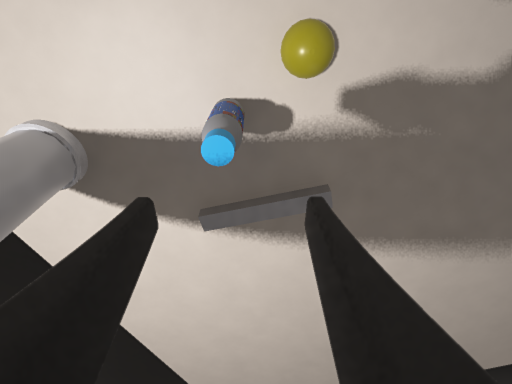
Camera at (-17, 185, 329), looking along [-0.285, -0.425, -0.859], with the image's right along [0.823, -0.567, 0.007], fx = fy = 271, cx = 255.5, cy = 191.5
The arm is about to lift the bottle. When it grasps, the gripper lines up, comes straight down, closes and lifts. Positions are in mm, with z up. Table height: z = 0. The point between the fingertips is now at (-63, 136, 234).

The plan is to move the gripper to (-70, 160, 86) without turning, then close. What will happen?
The fingers miss it, and close on air.
